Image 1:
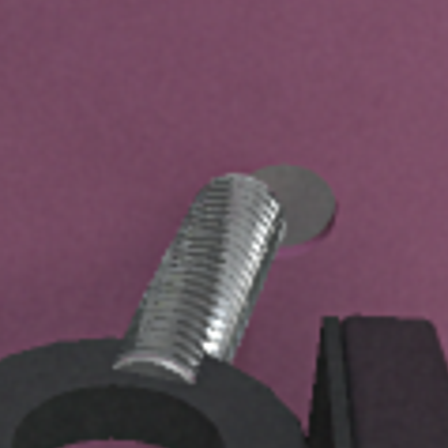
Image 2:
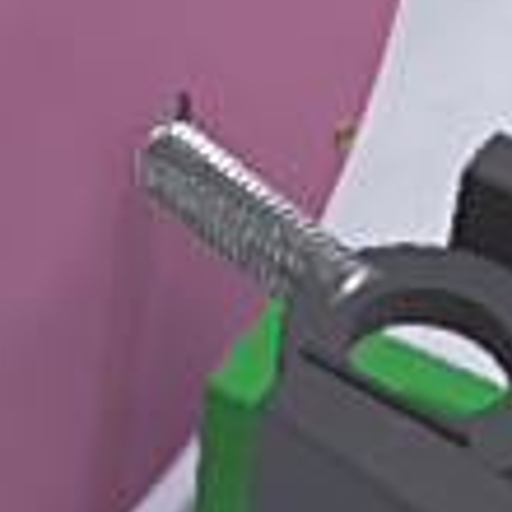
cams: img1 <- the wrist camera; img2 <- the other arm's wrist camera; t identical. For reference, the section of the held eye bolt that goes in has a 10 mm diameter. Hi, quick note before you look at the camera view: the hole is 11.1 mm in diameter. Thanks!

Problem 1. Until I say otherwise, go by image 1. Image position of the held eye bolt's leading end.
(240, 214)
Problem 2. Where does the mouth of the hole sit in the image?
(282, 212)
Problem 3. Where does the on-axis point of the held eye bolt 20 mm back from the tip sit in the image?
(189, 322)
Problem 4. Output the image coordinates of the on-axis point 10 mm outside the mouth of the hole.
(285, 266)
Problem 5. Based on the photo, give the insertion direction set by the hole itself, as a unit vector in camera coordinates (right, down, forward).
[0.03, -0.63, 0.78]
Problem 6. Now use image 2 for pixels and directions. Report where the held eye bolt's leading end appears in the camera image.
(161, 153)
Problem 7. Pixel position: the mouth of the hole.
(166, 132)
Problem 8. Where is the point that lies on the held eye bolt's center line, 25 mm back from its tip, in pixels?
(304, 267)
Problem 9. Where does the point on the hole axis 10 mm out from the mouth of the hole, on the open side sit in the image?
(233, 165)
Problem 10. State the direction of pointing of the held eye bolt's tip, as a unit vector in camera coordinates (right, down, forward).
[-0.60, -0.45, 0.66]
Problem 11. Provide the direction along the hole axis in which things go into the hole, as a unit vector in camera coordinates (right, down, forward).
[-0.78, -0.35, 0.52]
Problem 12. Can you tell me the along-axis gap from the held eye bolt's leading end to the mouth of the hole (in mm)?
2.2
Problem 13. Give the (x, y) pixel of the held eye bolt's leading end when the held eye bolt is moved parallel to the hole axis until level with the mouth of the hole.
(146, 145)
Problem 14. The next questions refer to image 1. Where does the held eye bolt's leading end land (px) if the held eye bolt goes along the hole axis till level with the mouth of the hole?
(240, 203)
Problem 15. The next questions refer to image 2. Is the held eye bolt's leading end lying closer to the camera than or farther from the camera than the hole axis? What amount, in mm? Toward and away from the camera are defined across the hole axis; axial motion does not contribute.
3.6 mm closer
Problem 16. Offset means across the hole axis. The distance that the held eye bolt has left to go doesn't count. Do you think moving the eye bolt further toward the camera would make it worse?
Yes
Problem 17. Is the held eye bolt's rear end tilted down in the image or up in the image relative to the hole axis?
down
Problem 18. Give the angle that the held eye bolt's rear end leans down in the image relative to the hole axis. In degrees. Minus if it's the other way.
+10
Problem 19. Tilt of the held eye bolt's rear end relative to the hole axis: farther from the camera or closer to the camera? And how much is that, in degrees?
10 deg closer
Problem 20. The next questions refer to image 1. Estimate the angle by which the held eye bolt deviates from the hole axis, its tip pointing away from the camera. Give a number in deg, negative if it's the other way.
+2
